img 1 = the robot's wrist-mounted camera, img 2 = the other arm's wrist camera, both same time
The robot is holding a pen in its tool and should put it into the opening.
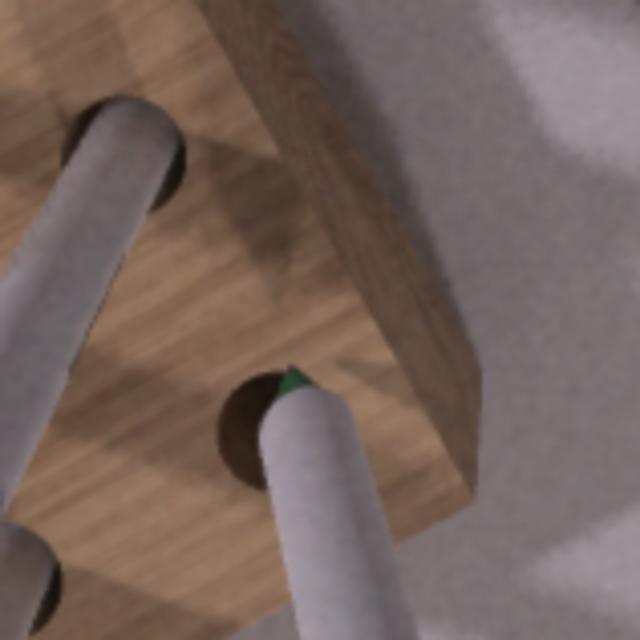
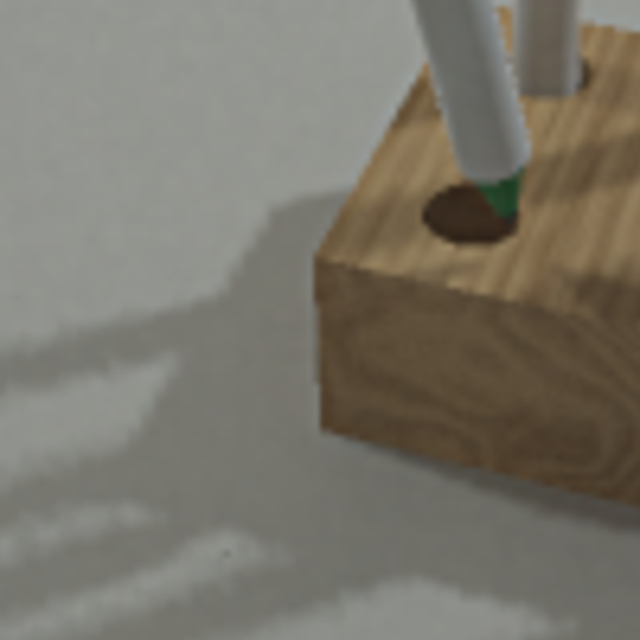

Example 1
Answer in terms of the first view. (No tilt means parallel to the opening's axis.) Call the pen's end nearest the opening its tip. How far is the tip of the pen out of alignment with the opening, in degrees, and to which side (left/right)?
14 degrees, left
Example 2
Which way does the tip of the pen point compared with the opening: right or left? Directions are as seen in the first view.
Left
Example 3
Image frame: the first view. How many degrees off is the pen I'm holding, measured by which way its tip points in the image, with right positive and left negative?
-14°
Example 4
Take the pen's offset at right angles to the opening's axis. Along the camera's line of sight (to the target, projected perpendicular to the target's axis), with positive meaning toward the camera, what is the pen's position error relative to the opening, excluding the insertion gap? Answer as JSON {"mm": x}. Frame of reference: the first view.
{"mm": 9.1}
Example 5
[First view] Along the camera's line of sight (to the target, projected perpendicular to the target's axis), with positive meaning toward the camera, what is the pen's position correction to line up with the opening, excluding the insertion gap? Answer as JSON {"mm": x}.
{"mm": -9.1}
